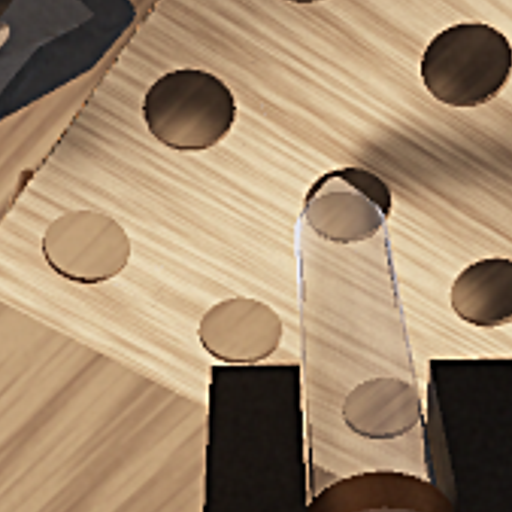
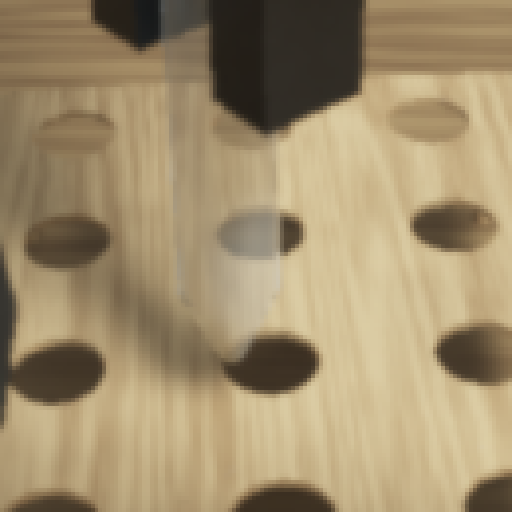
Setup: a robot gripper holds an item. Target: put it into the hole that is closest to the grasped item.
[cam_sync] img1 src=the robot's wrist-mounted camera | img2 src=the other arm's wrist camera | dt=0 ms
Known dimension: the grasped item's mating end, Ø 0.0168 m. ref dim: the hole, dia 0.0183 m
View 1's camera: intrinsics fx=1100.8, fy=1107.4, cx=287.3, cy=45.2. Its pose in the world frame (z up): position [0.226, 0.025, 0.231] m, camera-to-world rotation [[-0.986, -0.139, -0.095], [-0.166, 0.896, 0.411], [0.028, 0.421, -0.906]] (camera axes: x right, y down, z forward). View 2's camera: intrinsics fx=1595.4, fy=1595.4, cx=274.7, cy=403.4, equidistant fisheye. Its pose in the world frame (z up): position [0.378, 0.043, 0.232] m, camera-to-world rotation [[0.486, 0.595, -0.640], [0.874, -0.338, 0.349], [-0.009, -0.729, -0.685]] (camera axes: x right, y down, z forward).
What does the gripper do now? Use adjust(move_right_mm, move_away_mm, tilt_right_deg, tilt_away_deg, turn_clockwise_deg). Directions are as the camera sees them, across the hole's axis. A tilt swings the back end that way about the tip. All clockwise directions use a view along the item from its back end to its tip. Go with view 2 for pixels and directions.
adjust(7.0, 9.7, 0, 0, 0)
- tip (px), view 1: [335, 186]
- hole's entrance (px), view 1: [347, 206]
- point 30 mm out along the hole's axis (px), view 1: [360, 297]
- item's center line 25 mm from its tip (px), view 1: [345, 264]
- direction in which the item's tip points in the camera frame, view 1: [-0.03, -0.42, 0.91]
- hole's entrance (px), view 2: [271, 361]
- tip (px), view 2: [231, 354]
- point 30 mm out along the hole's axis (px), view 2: [269, 229]
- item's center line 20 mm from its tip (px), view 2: [227, 263]
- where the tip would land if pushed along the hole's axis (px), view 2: [232, 398]
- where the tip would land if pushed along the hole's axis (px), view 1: [331, 158]
